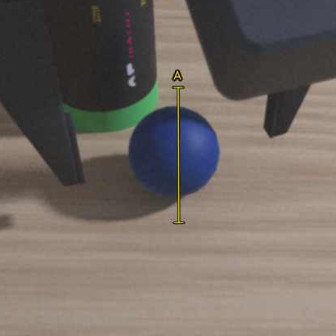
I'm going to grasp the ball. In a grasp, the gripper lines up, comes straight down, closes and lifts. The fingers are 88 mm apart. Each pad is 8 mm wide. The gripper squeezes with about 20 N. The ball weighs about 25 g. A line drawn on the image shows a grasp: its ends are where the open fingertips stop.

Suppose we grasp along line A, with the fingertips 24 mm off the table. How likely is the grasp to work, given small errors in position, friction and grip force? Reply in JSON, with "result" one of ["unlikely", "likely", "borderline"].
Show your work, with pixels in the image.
Open fingertips: [178, 87] and [178, 222]
Way in: clear.
The fingers overlap it by 19 mm from their tips.
Width at the pads: 42 mm
Once gripped, the pads press on it about 10° from head-on.
Weight: about 25 g
Center of mass: [174, 151], 2 mm horizontally from the middle of where it's gripped
The pads can hold that.
Answer: {"result": "likely"}
